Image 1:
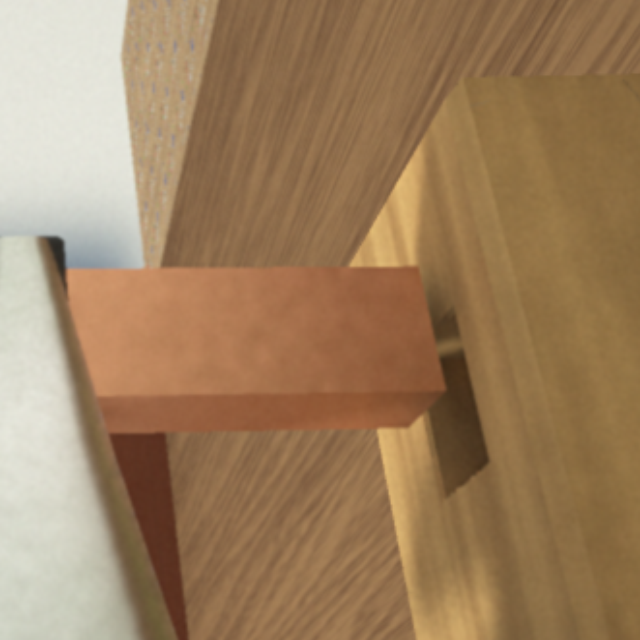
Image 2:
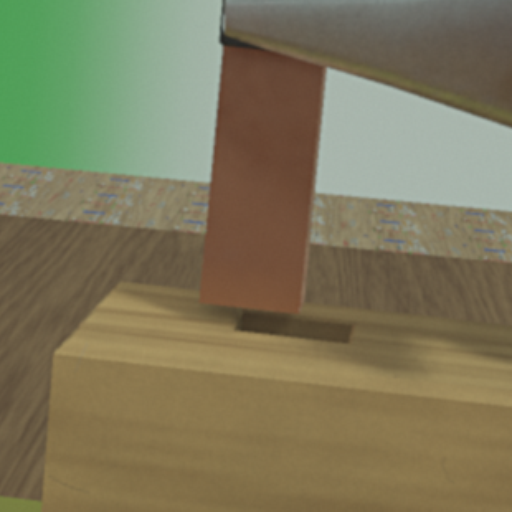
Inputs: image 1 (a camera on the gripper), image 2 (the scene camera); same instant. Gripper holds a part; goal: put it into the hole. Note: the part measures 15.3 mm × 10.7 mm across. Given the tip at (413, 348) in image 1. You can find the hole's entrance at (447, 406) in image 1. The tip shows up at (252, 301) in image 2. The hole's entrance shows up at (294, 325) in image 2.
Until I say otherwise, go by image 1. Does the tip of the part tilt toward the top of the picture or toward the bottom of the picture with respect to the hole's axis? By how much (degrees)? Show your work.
Tip at (413, 348)
30 mm back along its center line: (152, 351)
If it were straight, that would be at (151, 355)
The difference has a component of 4.0 px toward the top of the picture
At about 8.9 px/mm, that's 4.0 / 8.9 = 0.4 mm
Its tail end leans asin(0.4 / 30) = 1° that way, so its tip points toward the bottom of the picture
=> down, 1°
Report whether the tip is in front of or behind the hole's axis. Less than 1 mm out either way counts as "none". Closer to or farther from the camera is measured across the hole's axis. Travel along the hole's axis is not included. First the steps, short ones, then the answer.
Image 1: tip at (413, 348), hole at (447, 406)
Image 2: tip at (252, 301), hole at (294, 325)
Let g be the gap along the axis, d the offset away from image 1's camera, and s the offset downward in image 1
s ≈ -6.6 mm
In image 1 it looks 3.2 mm out along the axis: 0.92 g + 0.39 d + 0.01 s = 3.2
In image 2 it looks 3.1 mm out along the axis: 0.97 g - 0.22 d - 0.11 s = 3.1
Solving: g = 2.8 mm, d = 1.7 mm
=> behind
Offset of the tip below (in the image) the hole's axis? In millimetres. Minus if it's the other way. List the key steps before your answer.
Tip at (413, 348), hole at (447, 406)
Gap along the axis ≈ 2.8 mm
Pushed straight in, it lands at (438, 347)
Its miss has a component of 58.9 px toward the top of the picture
Scale that way ≈ 8.86 px/mm
Offset = 58.9 / 8.86 = 6.6 mm
=> -6.6
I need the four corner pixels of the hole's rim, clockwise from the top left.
(452, 310), (487, 460), (441, 498), (412, 359)
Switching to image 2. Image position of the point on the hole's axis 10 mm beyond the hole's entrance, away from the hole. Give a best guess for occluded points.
(300, 262)
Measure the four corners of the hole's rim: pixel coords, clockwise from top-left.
(243, 309), (352, 321), (348, 343), (233, 329)
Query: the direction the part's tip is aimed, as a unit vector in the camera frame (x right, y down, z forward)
[-0.10, 0.99, 0.09]
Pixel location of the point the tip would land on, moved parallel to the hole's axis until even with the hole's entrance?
(251, 319)
